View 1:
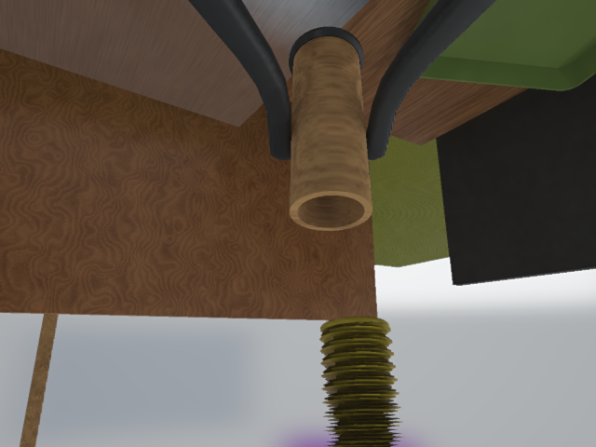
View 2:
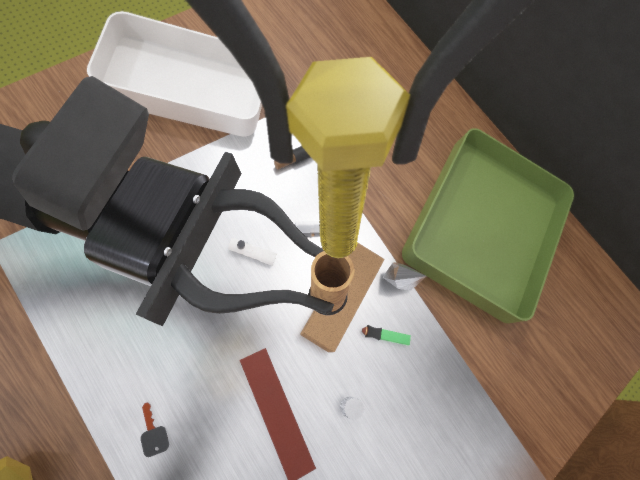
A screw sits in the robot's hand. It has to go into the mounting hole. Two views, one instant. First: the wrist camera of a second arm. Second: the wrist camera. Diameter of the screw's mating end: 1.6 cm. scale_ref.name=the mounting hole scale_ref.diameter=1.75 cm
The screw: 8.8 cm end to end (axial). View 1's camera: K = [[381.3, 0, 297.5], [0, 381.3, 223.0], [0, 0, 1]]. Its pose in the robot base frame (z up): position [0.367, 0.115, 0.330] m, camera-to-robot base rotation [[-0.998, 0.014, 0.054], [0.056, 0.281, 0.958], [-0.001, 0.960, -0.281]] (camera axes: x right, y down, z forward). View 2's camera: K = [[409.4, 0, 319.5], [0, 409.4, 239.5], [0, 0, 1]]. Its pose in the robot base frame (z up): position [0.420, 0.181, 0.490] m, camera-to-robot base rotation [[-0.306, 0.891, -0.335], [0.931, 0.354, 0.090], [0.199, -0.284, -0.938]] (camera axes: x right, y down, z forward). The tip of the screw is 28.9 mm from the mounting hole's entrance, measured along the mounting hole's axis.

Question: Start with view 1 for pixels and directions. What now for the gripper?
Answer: Tilt the screw's tail end 3° to the far side, pivoting on its tip. Move the screw 4 mm left. Then guide it straight in.
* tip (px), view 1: (354, 325)
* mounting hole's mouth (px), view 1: (330, 212)
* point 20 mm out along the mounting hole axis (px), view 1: (332, 287)
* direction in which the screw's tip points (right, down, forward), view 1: [-0.01, -0.87, 0.50]
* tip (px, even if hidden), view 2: (338, 241)
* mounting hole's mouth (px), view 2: (332, 270)
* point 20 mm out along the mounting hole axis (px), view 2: (334, 257)
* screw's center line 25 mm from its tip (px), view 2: (340, 215)
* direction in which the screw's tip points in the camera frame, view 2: [0.02, 0.38, 0.92]
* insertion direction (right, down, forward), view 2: [-0.02, 0.35, 0.94]
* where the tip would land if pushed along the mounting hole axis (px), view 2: (334, 261)
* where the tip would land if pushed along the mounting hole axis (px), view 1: (347, 212)
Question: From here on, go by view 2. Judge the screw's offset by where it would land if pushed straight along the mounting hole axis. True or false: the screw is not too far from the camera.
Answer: False
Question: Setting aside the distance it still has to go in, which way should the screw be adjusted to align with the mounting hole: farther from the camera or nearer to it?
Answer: Nearer
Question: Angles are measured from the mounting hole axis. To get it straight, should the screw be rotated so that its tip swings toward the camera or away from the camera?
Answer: Away from the camera
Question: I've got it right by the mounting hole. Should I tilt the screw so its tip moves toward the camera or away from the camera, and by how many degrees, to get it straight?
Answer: Tip away from the camera, 2°
